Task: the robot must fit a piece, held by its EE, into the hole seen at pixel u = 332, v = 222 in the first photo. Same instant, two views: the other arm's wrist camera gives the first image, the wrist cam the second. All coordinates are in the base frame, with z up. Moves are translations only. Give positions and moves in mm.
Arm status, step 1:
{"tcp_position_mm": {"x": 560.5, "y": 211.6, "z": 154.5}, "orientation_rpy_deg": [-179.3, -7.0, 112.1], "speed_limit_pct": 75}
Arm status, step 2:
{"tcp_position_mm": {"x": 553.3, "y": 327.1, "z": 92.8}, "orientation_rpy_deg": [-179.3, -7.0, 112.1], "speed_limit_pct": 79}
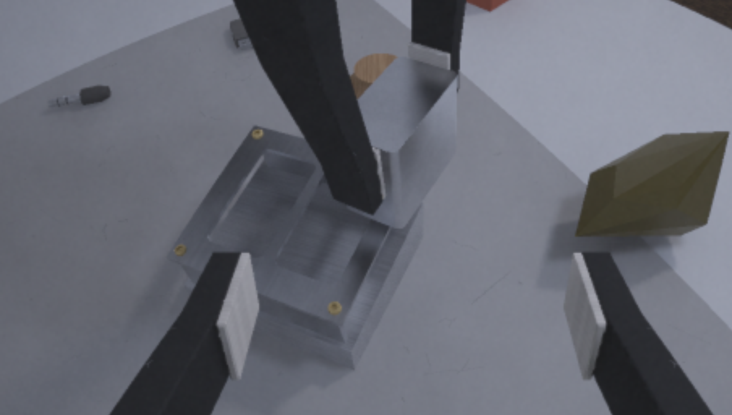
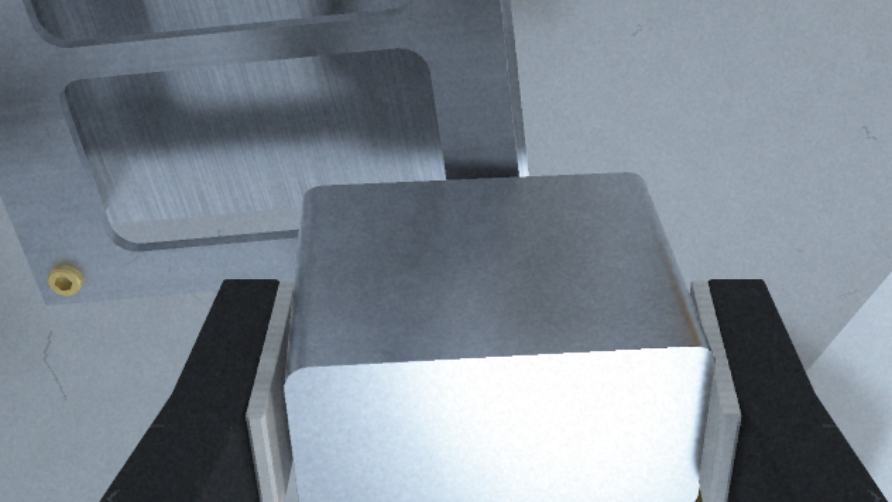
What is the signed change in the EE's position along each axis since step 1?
{"x": -7.2, "y": 115.5, "z": -61.7}

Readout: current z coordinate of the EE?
92.8 mm
